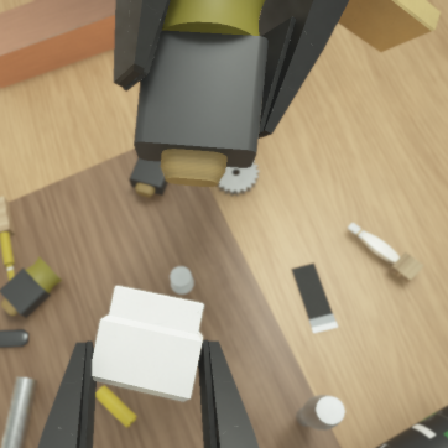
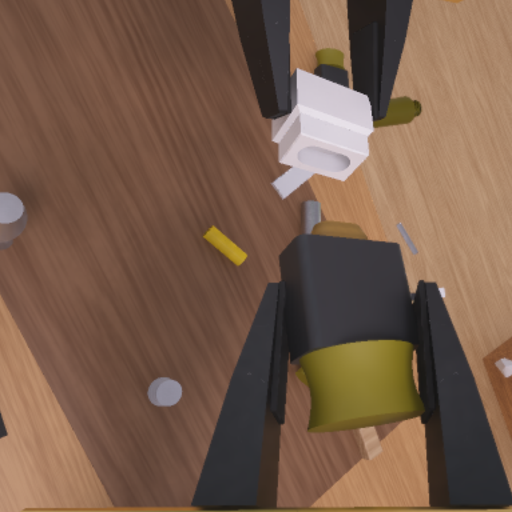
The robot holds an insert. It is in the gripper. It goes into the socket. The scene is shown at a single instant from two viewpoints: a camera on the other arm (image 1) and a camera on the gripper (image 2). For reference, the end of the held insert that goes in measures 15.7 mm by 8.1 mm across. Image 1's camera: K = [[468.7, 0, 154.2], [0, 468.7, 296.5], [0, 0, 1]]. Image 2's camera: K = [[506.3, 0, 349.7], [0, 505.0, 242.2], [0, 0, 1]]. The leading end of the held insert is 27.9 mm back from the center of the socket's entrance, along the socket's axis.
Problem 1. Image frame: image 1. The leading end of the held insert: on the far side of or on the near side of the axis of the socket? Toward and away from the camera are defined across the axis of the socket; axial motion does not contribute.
near side
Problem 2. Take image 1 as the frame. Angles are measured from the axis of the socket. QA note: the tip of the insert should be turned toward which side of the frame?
Left
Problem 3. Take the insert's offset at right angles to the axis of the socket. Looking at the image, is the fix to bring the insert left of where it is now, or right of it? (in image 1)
The fix is to bring it left.
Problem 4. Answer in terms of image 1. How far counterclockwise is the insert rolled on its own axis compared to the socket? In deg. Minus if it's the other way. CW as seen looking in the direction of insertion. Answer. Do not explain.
2.2
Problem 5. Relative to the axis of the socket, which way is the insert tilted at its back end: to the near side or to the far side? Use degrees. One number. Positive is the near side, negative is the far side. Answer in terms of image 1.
-0.6
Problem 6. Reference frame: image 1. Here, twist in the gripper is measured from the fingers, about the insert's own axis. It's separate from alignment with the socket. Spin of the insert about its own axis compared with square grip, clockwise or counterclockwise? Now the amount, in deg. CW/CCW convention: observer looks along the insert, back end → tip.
29.3° clockwise
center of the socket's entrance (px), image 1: (162, 295)
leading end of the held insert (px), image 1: (191, 182)
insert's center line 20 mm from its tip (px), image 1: (200, 99)
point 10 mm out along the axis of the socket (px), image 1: (170, 257)
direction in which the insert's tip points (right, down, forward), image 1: [-0.10, 0.99, -0.01]
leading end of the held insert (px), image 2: (336, 228)
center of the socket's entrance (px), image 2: (324, 159)
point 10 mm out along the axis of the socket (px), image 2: (325, 188)
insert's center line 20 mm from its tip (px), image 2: (349, 303)
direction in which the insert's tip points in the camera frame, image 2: [-0.16, -0.89, 0.42]
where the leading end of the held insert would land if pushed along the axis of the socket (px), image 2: (330, 141)
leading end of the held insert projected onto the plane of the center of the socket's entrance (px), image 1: (167, 296)
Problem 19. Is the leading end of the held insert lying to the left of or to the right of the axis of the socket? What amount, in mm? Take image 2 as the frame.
2 mm right
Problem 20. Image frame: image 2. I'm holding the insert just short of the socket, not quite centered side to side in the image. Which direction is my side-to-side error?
Rightward.
